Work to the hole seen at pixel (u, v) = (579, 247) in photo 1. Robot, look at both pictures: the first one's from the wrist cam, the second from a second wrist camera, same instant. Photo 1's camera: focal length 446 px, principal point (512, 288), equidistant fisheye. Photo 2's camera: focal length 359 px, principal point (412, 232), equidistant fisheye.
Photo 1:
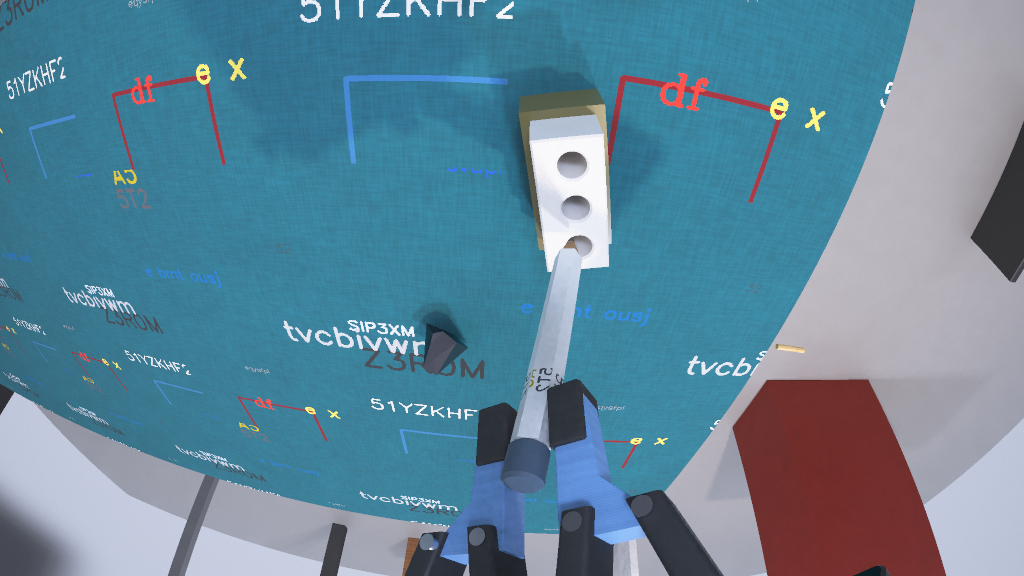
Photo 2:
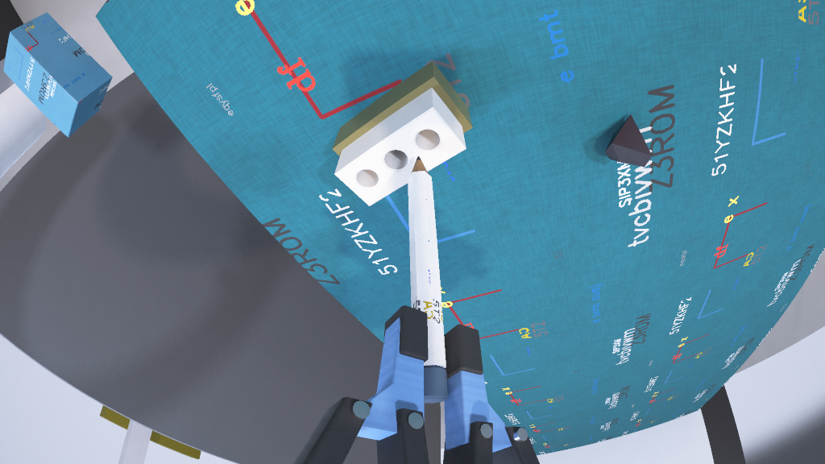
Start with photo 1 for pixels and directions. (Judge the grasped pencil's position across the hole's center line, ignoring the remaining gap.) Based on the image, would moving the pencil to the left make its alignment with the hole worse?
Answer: Yes

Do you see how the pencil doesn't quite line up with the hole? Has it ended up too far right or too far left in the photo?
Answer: It's ended up too far left.

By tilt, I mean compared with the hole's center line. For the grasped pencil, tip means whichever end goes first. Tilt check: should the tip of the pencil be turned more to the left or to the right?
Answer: left

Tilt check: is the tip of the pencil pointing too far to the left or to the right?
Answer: right

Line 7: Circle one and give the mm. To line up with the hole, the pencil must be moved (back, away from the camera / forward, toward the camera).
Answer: Back, away from the camera, 8 mm

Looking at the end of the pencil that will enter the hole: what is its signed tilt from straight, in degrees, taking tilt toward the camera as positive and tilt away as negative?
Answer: -3°
